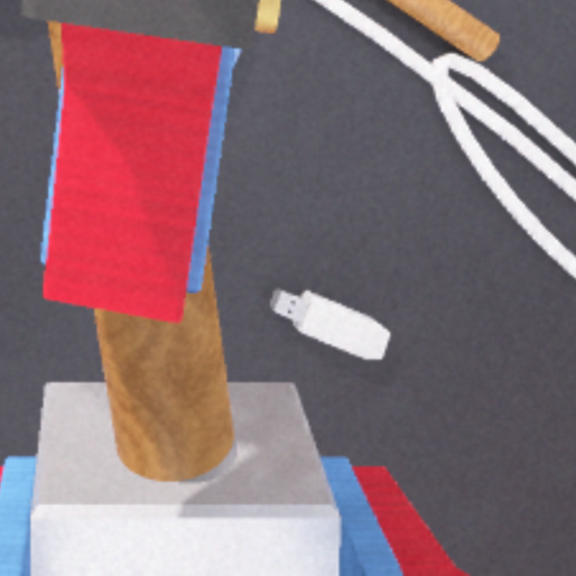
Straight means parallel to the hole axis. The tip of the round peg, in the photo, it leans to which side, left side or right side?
right

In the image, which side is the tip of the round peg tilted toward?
Right

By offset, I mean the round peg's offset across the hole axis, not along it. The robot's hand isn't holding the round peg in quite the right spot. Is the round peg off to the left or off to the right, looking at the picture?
It's off to the left.

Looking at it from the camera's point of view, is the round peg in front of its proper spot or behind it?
front
